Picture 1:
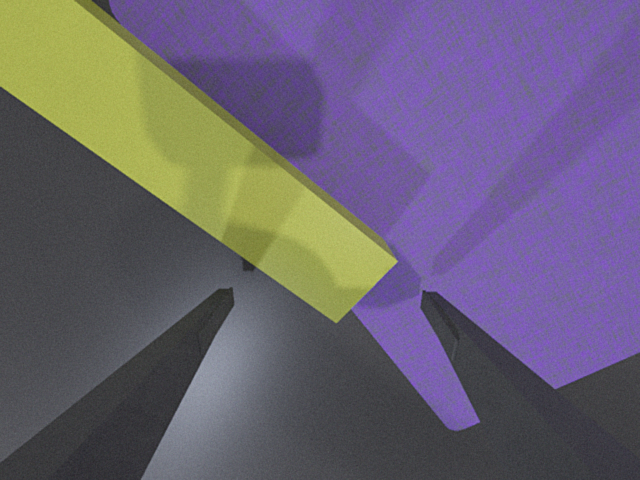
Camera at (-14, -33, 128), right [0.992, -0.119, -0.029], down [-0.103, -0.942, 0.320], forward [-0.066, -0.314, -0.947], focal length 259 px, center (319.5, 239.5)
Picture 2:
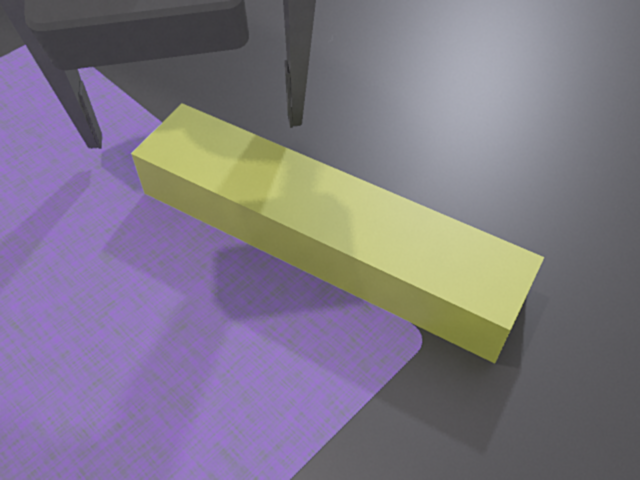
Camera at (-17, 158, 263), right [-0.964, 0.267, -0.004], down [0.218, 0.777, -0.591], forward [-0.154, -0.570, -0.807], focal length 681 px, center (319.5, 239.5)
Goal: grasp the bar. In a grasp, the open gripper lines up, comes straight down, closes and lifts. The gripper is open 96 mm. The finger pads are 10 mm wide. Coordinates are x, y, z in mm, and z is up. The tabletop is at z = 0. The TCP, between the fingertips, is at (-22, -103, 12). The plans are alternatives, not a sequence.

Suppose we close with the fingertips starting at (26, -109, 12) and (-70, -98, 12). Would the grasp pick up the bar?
No

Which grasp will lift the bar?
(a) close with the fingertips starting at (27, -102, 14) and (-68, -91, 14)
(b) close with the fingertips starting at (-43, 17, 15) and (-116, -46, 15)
(b)

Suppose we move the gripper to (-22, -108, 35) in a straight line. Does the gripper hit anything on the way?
No.

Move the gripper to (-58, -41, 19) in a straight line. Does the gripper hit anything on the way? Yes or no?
Yes

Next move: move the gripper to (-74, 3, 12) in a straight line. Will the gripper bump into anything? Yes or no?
Yes

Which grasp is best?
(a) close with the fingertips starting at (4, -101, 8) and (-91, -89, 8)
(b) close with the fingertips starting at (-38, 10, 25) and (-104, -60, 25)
(b)

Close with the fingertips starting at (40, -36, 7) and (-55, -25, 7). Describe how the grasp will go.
A finger hits the bar on the way in.

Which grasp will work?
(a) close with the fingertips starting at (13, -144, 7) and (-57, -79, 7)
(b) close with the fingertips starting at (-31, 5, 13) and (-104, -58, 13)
(b)

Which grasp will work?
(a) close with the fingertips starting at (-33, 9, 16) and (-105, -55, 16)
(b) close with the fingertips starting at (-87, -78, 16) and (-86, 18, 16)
(a)

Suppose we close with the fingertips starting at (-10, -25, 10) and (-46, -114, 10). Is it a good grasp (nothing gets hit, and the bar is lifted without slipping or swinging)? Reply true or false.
false
